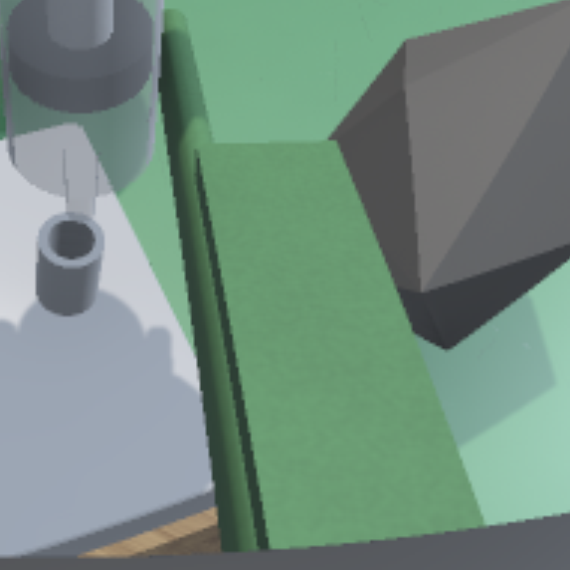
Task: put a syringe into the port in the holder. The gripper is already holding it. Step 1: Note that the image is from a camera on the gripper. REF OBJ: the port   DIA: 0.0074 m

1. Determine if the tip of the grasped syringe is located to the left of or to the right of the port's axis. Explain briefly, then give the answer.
Tip at [81, 212], port at [71, 239]
Gap along the axis ≈ 6.1 mm
Pushed straight in, it lands at [78, 234]
Its miss has a component of 7.0 px to the right
Scale that way ≈ 6.41 px/mm
Offset = 7.0 / 6.41 = 1.1 mm
Answer: Right
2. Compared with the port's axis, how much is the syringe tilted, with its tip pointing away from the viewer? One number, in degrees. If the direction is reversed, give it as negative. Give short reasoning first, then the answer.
Tip at [81, 212]
30 mm back along its center line: [80, 71]
If it were straight, that would be at [94, 80]
The difference has a component of 8.0 px away from the viewer
At about 5.61 px/mm, that's 8.0 / 5.61 = 1.4 mm
Its back end leans asin(1.4 / 30) = 3° that way, so its tip points toward the viewer
Answer: -3
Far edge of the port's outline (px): [73, 220]
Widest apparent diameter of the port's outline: 47 px
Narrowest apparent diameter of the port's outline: 39 px
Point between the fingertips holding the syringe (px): [80, 42]
